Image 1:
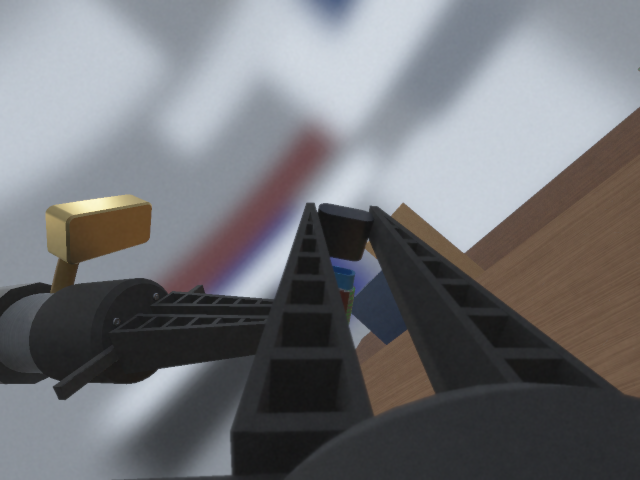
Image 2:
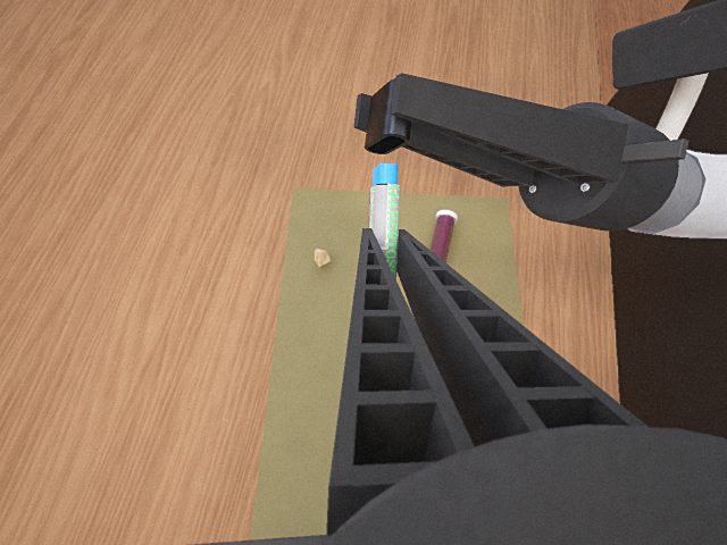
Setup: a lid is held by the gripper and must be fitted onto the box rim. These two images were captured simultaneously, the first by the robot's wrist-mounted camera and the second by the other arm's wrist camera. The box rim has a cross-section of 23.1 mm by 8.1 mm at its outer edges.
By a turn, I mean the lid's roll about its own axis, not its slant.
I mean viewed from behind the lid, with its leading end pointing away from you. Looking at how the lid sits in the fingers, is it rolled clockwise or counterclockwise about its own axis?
Clockwise

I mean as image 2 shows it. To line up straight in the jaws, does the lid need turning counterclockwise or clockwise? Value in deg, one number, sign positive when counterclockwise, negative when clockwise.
-5

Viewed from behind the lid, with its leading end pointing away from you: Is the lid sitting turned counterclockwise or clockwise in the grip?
Clockwise

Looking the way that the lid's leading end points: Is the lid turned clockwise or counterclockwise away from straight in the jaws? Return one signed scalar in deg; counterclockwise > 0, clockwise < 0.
-5
